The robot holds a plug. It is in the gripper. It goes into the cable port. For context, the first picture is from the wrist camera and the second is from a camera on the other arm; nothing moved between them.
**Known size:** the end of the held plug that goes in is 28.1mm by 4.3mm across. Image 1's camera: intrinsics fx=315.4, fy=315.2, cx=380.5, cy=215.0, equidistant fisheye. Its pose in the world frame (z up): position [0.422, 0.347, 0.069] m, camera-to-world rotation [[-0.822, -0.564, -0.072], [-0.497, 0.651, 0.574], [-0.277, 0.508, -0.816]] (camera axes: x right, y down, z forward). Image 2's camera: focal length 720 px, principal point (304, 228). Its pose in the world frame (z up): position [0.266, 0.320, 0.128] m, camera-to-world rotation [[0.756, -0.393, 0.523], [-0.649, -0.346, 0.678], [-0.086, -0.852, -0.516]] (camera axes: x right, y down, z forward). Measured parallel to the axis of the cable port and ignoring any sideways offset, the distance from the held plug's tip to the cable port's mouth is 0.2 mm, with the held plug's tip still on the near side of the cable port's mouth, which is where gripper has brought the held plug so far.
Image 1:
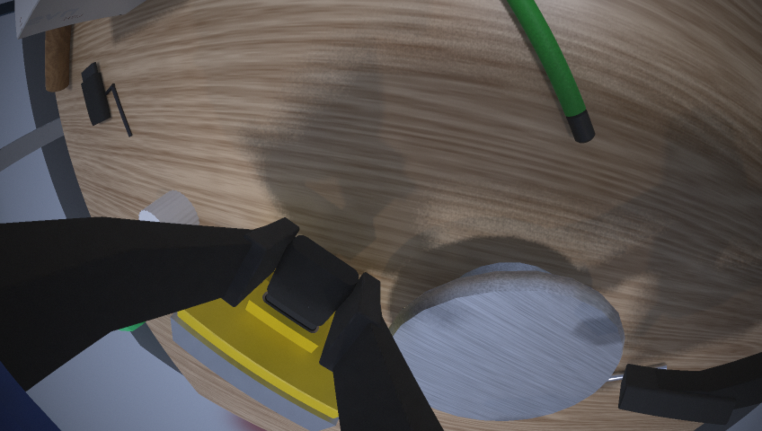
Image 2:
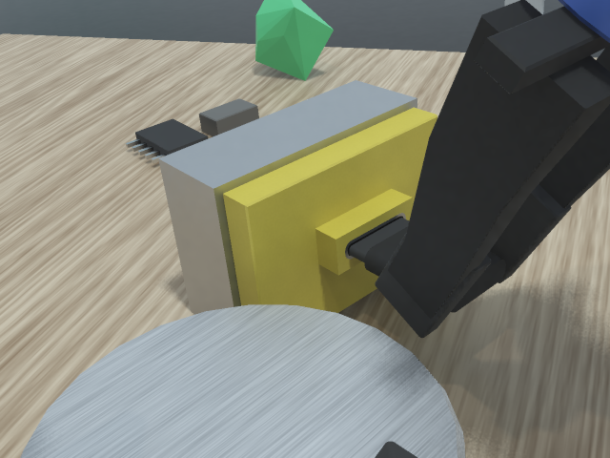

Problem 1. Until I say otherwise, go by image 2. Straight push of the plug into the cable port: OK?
Yes. It's lined up and straight, so push it straight in.
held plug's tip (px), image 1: (291, 312)
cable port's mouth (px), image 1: (290, 312)
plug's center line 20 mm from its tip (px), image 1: (304, 292)
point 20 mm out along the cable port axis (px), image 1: (303, 292)
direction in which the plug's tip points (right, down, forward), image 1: [-0.49, 0.65, 0.58]
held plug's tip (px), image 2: (376, 236)
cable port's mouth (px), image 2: (376, 235)
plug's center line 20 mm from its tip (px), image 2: (418, 256)
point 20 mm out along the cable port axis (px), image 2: (418, 255)
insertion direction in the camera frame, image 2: [-0.65, -0.34, 0.68]
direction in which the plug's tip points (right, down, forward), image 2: [-0.65, -0.34, 0.68]
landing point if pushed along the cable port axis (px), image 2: (376, 235)
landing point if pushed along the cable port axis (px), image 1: (291, 312)
